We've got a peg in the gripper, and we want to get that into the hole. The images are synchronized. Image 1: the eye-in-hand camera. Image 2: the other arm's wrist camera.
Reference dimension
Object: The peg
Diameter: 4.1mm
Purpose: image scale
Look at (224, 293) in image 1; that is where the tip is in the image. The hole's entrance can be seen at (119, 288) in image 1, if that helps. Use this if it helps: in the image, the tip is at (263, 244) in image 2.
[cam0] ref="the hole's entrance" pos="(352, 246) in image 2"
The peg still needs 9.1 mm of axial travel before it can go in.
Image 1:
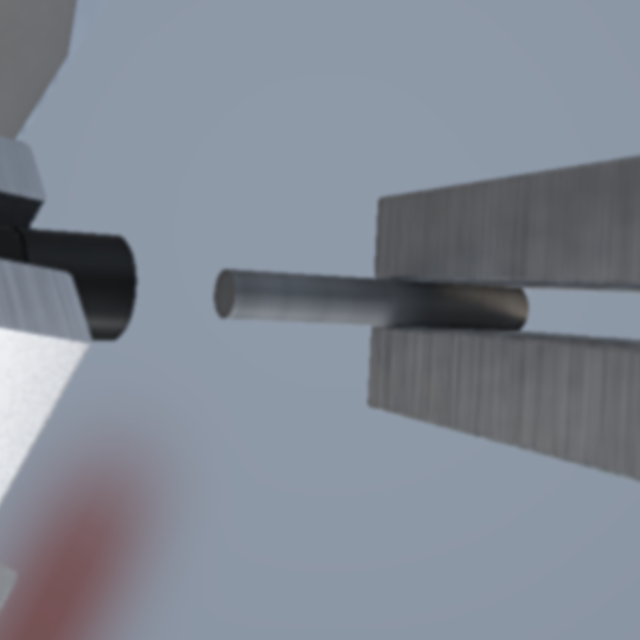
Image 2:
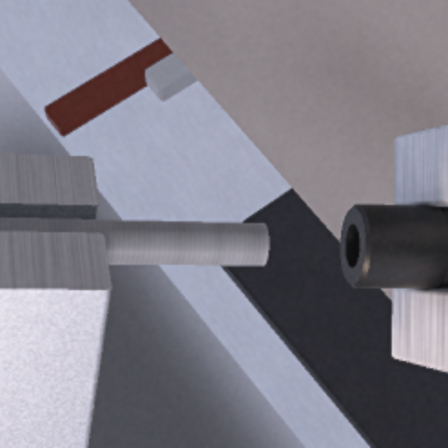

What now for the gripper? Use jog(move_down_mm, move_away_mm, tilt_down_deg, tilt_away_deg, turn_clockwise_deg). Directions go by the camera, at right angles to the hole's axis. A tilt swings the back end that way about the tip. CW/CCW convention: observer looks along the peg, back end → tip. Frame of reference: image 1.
jog(0.0, 0.0, 0, 0, 0)

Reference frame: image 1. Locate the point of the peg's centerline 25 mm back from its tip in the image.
(476, 307)

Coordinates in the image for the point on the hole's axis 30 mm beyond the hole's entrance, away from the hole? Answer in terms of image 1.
(438, 305)

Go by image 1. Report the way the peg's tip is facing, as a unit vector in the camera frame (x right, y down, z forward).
[-0.87, -0.07, -0.49]

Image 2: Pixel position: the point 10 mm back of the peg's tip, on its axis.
(160, 242)

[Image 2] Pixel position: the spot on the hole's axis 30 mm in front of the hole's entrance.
(41, 240)

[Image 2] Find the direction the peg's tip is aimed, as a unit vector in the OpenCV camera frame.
[0.95, 0.03, 0.33]

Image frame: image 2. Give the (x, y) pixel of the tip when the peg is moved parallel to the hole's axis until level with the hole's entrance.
(352, 246)

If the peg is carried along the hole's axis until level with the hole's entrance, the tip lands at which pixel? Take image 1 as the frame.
(119, 288)
